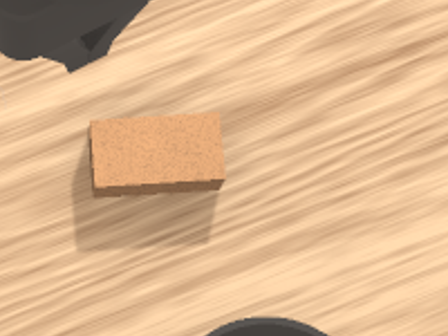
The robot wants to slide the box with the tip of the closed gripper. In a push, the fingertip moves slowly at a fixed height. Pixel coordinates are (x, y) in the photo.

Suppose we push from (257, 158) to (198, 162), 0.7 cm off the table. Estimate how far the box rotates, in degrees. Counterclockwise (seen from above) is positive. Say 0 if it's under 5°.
0
